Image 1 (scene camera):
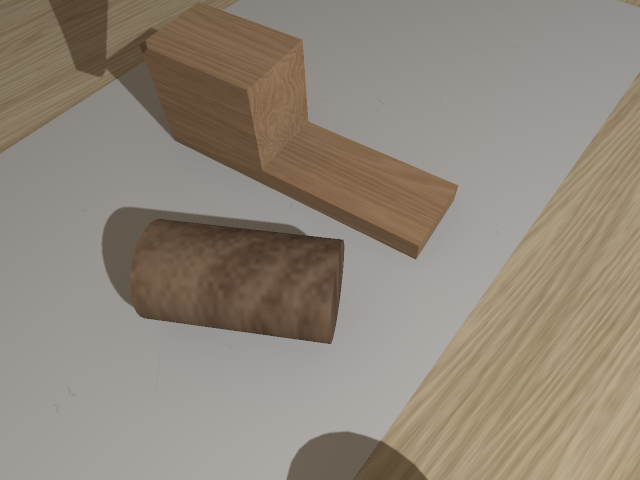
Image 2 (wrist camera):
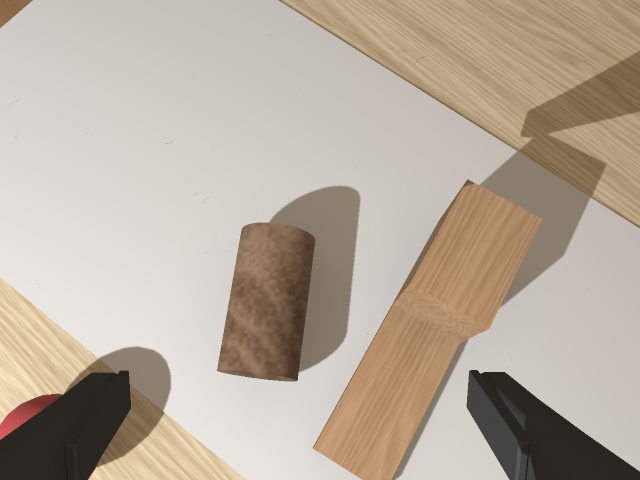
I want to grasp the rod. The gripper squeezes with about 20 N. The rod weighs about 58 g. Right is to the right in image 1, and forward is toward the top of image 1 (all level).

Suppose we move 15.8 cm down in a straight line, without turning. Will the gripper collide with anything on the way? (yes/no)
yes
